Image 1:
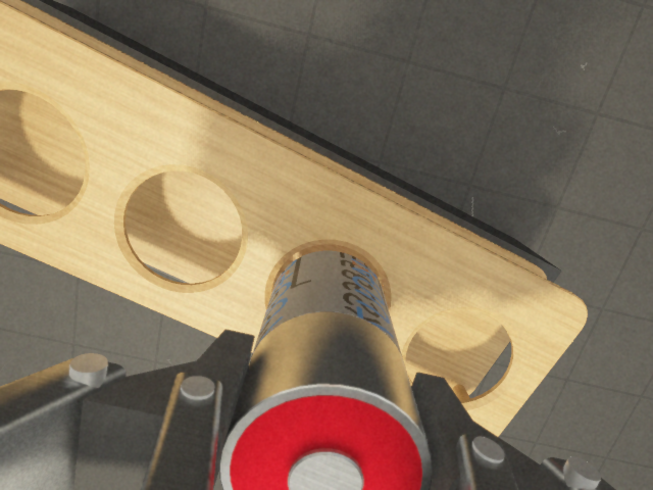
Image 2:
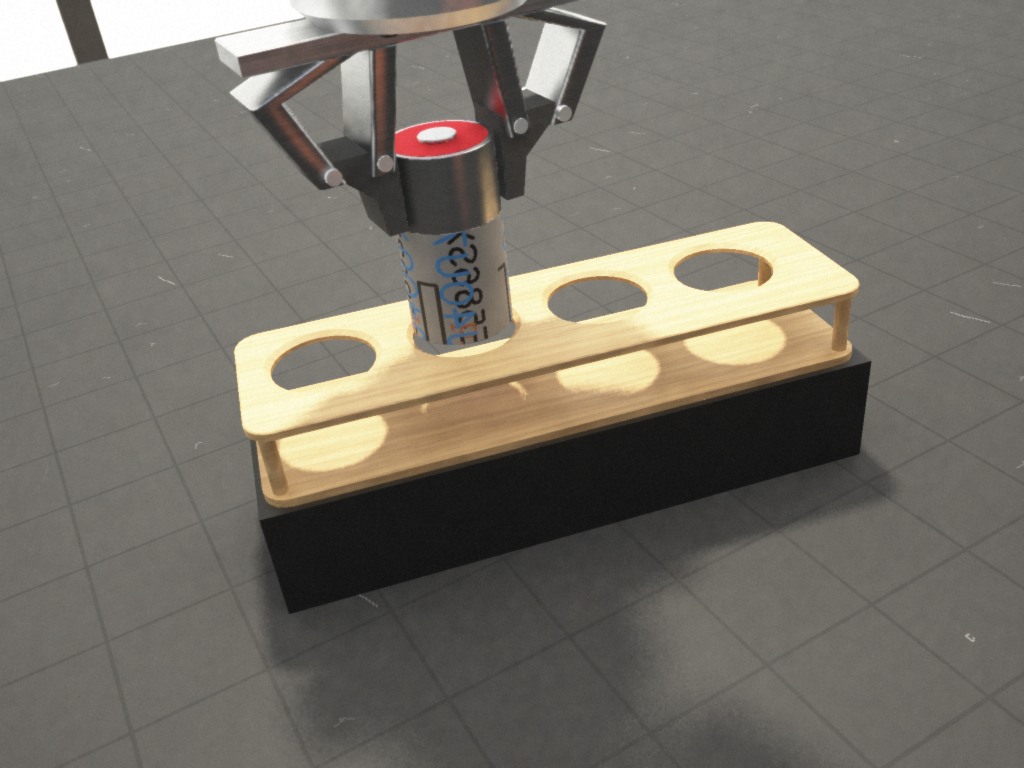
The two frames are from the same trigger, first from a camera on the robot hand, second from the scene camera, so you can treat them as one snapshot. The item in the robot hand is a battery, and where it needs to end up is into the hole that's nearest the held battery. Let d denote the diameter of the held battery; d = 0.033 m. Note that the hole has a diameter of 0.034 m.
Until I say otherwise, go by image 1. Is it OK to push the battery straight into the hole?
Yes. It's lined up and straight, so slide it straight in.
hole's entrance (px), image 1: [327, 299]
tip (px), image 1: [327, 303]
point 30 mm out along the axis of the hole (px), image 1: [327, 355]
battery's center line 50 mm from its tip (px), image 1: [326, 425]
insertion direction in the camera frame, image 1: [0.01, -0.31, 0.95]
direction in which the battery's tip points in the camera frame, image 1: [0.01, -0.30, 0.95]
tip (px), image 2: [462, 319]
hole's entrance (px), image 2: [463, 326]
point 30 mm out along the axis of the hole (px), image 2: [451, 242]
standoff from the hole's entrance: 3 mm
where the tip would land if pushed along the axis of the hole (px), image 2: [463, 326]
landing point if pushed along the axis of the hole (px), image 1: [327, 299]
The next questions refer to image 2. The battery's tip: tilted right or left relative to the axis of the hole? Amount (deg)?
0°
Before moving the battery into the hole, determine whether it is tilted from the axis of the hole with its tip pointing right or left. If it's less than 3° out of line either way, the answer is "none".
none
